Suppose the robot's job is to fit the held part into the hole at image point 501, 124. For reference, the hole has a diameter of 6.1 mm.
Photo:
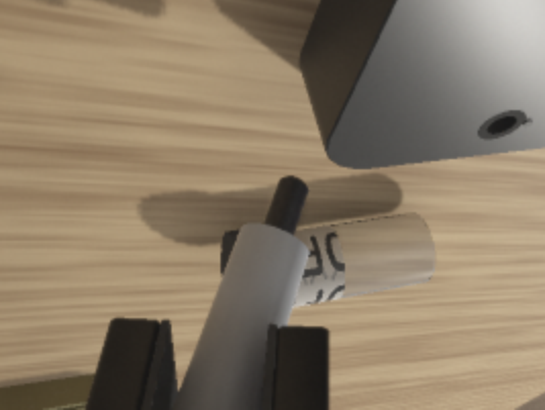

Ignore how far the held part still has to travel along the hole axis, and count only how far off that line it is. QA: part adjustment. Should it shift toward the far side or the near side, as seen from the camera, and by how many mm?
Far side, 14 mm
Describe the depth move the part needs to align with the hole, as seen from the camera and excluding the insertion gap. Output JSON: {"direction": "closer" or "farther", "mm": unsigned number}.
{"direction": "farther", "mm": 14}
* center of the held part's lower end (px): (295, 181)
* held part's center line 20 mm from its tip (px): (255, 297)
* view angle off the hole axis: 66°
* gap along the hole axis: 2 mm
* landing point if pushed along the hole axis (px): (291, 168)
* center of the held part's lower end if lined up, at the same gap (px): (507, 136)
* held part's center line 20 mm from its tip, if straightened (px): (326, 299)
